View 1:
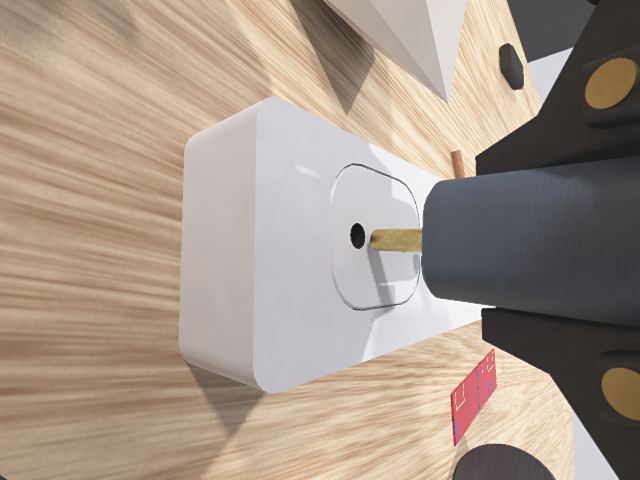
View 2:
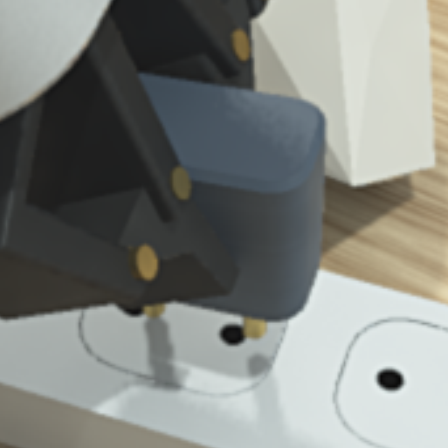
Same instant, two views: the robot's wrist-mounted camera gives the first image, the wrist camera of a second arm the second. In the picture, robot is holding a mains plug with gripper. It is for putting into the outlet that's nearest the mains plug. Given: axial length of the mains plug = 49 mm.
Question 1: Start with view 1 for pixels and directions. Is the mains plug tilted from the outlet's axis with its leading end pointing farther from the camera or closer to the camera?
Farther

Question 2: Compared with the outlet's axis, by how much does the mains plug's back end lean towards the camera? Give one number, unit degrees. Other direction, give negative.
6

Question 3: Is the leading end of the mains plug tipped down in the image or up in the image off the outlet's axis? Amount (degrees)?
Up, 3°

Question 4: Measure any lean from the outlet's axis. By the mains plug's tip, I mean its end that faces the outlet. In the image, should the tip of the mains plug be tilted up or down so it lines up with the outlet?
down

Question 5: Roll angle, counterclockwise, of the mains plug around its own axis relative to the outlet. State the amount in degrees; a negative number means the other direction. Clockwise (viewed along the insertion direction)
1

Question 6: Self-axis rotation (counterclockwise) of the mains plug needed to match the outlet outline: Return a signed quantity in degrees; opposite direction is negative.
-1

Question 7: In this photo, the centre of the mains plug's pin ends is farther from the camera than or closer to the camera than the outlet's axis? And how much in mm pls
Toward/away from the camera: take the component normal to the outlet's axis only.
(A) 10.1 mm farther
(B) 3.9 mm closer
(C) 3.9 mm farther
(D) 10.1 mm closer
C
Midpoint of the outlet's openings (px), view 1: [383, 239]
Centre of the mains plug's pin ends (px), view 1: [401, 241]
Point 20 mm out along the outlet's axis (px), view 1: [481, 232]
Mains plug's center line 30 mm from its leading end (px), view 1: [565, 244]
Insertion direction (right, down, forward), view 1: [-0.75, 0.04, 0.66]
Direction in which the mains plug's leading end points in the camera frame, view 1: [-0.69, -0.02, 0.73]
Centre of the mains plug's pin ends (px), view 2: [203, 320]
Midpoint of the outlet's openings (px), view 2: [183, 320]
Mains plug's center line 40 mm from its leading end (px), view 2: [189, 166]
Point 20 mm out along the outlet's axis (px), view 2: [188, 247]
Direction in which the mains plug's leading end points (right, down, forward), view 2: [0.13, 0.47, 0.87]
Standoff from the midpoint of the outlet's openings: 2.2 mm
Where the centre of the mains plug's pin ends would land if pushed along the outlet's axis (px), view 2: [203, 327]
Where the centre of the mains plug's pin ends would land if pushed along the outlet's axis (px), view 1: [392, 242]

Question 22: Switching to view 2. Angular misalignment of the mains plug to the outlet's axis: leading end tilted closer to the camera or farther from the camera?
Farther
